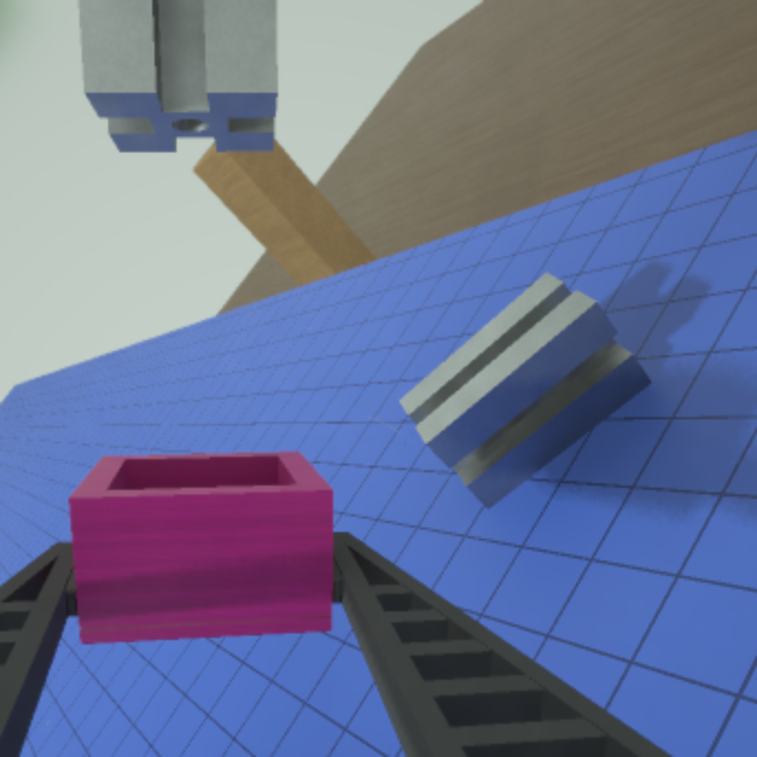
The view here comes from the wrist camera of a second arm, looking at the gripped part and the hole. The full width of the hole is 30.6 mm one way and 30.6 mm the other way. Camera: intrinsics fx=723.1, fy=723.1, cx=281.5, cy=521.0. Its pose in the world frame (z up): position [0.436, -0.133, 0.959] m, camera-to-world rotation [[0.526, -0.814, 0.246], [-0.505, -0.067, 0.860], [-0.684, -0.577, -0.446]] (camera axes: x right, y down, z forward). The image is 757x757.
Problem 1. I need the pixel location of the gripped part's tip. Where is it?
x=189, y=125

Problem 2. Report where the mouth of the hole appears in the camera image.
x=202, y=470

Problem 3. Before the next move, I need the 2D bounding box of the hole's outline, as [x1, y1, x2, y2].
[106, 455, 297, 490]

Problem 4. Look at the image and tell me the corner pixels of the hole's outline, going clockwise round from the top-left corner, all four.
x=124, y=459, x=277, y=455, x=297, y=484, x=106, y=490

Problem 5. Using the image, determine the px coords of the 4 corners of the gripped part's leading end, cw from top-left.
x=84, y=92, x=277, y=92, x=273, y=151, x=119, y=152

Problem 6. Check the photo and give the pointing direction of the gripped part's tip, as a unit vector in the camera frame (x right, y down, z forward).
[0.01, 0.98, 0.19]

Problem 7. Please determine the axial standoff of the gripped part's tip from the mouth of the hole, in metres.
0.0595

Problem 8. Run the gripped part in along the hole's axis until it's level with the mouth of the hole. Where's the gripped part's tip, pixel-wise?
x=201, y=460

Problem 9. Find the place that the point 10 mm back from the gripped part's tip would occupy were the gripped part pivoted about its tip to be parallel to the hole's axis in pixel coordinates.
x=187, y=61

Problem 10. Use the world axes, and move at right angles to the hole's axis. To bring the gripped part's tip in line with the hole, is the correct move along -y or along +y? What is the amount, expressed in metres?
0.0103 m -y

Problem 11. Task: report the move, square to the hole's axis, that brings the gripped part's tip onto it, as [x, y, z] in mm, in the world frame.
[-4.2, -10.3, 2.4]

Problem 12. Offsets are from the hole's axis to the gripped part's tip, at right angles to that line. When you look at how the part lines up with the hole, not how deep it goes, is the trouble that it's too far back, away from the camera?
Yes

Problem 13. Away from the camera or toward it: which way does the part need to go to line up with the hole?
toward

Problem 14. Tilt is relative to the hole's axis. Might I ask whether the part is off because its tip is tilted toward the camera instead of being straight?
Yes

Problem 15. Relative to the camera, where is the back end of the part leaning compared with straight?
Away from the camera

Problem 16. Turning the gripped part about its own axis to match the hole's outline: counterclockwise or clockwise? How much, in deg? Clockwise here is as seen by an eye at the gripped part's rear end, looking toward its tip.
4° counterclockwise

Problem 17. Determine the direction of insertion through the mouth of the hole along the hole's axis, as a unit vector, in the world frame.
[-0.72, 0.14, -0.67]
